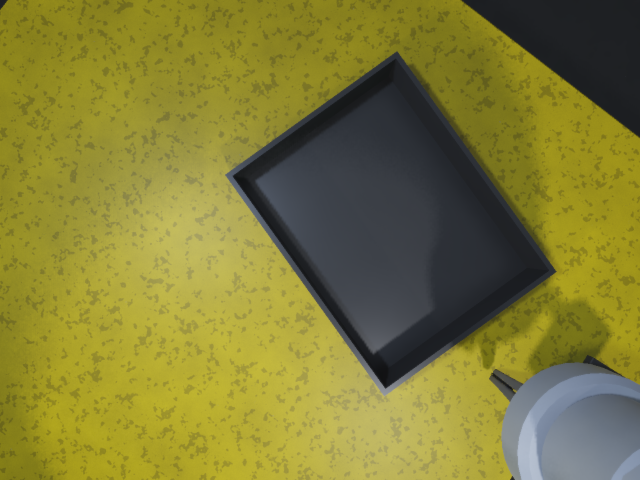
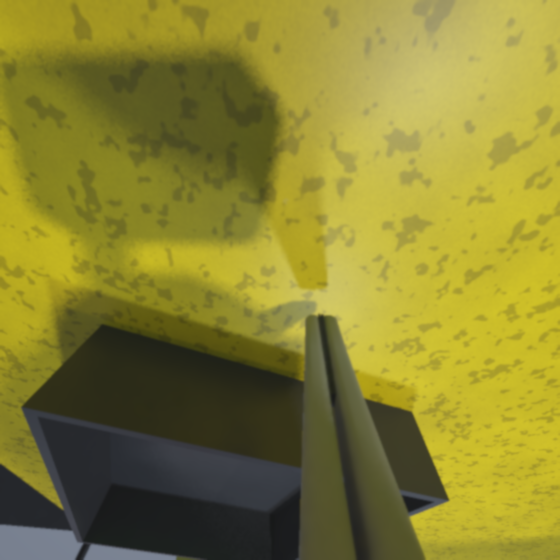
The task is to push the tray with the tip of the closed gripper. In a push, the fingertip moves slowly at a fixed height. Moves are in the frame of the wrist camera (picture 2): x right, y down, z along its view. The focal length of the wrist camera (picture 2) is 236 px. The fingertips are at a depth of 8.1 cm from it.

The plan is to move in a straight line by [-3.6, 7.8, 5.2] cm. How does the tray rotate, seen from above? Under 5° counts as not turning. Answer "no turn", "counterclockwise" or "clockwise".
no turn

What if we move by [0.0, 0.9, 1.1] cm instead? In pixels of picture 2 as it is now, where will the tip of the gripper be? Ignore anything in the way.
[315, 339]

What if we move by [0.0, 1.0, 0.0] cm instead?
[320, 349]

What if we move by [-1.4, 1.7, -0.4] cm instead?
[278, 372]
